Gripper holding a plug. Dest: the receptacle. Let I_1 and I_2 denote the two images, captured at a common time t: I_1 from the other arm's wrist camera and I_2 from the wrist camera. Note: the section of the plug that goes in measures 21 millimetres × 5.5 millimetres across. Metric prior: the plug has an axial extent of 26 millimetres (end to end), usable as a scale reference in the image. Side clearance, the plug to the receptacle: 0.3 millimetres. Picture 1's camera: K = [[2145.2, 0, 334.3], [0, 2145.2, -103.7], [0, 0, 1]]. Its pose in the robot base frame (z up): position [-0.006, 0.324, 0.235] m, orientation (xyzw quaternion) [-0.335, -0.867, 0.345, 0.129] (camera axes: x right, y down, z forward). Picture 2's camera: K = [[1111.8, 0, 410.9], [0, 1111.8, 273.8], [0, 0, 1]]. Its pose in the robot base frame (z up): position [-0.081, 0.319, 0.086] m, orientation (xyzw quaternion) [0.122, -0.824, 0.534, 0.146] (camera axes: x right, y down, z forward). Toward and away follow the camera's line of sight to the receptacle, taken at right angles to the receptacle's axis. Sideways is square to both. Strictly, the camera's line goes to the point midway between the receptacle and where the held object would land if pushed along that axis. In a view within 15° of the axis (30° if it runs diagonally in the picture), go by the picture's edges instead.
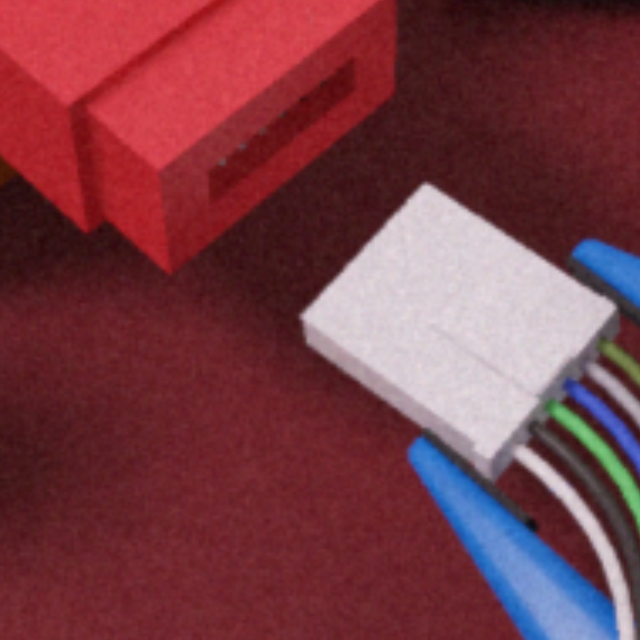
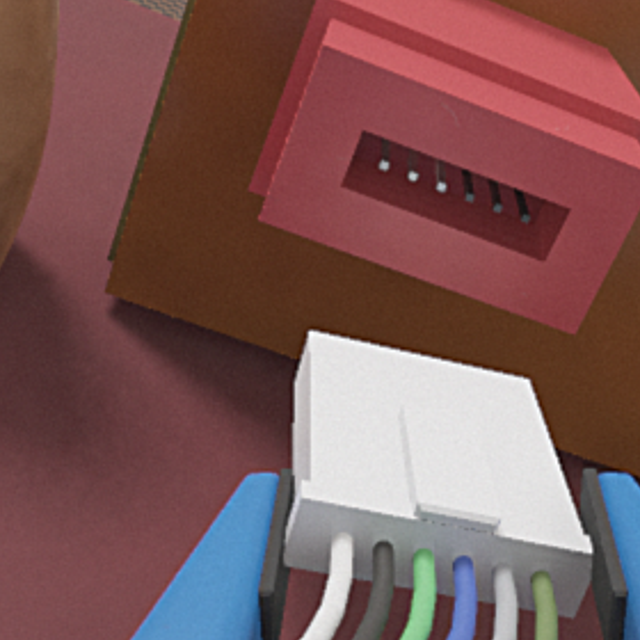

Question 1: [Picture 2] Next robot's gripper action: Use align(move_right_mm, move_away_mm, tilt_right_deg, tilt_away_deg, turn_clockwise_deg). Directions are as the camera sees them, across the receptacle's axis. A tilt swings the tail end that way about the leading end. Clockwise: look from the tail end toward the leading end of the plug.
align(4.9, -13.6, -5, 0, 5)
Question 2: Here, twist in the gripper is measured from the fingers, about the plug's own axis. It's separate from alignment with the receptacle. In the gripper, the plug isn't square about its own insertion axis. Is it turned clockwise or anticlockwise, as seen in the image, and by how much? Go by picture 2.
clockwise, 16.7°
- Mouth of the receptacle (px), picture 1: (284, 129)
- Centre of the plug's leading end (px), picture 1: (365, 261)
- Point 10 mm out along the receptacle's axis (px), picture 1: (350, 184)
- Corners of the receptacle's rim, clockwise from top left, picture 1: (207, 171), (355, 55), (355, 90), (210, 206)
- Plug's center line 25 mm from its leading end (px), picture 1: (550, 388)
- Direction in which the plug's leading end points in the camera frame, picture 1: [-0.76, -0.45, 0.47]
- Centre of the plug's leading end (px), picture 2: (412, 379)
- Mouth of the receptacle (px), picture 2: (456, 197)
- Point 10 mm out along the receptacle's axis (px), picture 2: (460, 237)
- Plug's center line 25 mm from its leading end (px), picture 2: (441, 552)
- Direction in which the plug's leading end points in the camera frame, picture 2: [-0.08, -0.42, 0.91]
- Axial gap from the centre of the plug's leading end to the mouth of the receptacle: 11.0 mm
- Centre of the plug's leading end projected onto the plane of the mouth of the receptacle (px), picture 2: (412, 325)
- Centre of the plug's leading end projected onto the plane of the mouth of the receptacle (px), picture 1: (294, 202)
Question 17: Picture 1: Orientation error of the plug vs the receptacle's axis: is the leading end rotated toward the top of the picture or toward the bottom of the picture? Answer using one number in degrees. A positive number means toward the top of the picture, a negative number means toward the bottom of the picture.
-4.8
